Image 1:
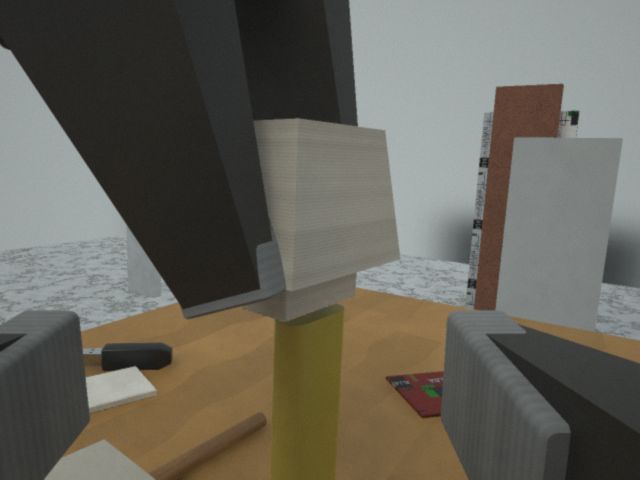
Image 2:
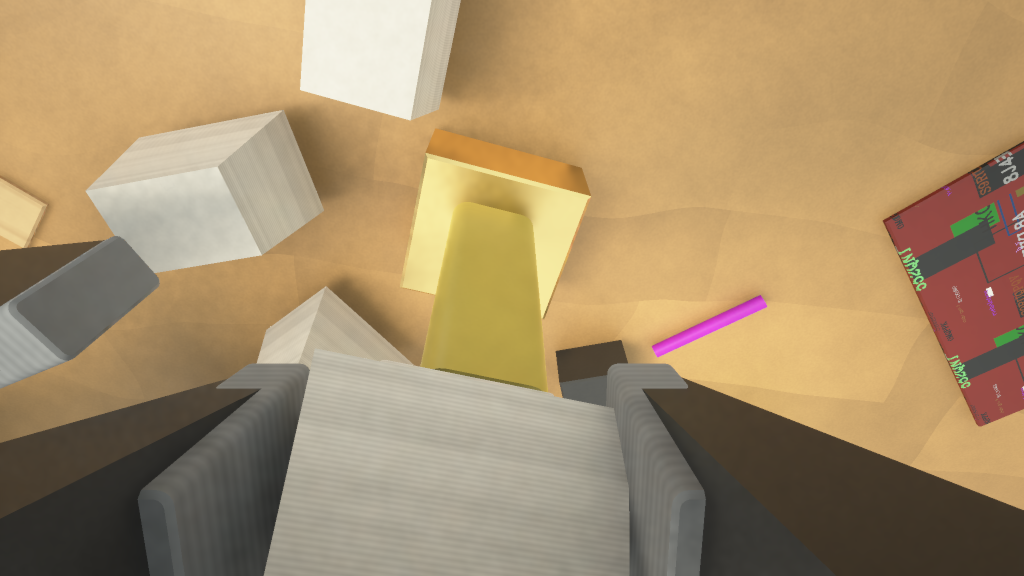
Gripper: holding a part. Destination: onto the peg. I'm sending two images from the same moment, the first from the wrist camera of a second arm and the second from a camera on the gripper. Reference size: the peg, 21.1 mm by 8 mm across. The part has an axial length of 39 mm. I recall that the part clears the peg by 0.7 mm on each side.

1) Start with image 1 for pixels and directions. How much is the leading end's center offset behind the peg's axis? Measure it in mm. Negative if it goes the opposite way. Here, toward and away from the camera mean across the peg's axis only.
-2.5

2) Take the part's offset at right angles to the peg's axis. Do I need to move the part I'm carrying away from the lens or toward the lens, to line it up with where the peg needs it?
I need to move it away from the lens.

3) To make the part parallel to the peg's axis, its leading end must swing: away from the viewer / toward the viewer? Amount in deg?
0°

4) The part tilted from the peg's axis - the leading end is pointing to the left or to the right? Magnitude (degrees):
right, 1°

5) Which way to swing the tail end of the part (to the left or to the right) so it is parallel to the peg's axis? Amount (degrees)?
right, 1°

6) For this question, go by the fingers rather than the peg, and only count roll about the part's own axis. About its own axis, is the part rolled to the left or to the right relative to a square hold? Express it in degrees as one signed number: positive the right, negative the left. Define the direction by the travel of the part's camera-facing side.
-15

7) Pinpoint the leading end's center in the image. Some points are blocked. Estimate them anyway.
[301, 302]

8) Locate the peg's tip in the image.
[311, 313]

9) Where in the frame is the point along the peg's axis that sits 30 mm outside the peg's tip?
[316, 183]

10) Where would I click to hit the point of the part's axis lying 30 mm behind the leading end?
[304, 168]

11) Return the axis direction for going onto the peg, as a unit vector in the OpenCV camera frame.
[-0.04, 0.99, 0.17]

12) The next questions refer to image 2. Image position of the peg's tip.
[483, 395]

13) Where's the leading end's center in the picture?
[460, 406]

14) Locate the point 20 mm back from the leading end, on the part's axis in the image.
[446, 529]

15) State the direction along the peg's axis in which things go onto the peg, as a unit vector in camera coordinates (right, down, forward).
[-0.01, -0.54, 0.84]

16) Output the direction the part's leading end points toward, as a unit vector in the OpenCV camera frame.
[0.00, -0.53, 0.85]

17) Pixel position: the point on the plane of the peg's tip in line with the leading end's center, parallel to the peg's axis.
[462, 391]

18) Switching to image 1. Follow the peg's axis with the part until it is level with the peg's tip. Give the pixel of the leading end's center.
[301, 316]
